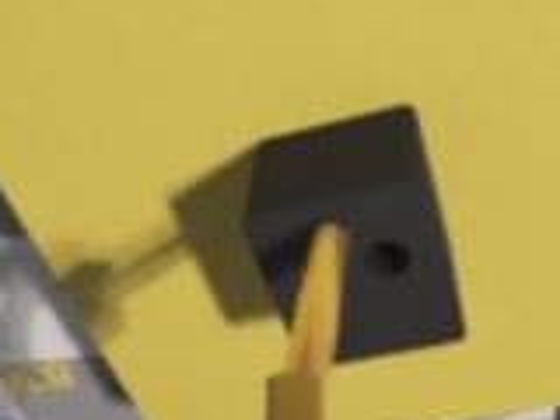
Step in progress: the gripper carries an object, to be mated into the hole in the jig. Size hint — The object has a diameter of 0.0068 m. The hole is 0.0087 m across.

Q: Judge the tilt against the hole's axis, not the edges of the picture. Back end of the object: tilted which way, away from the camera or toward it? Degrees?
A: Away from the camera, 4°
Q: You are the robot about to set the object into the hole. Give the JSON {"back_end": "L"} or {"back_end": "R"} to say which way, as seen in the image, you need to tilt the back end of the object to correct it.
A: {"back_end": "R"}
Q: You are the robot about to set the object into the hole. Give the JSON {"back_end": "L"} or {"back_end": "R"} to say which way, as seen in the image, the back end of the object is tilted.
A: {"back_end": "L"}
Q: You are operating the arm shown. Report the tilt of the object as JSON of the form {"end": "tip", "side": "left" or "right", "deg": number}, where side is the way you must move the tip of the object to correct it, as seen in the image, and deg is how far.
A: {"end": "tip", "side": "left", "deg": 6}
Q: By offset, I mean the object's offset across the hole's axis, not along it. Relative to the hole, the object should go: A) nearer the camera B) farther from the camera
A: B
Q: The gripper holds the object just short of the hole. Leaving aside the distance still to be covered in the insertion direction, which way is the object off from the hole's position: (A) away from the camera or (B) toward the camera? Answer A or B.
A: B
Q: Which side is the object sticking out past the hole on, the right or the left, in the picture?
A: left
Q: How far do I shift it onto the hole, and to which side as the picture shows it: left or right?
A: 9.8 mm to the right
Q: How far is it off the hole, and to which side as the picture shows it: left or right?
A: 9.8 mm to the left
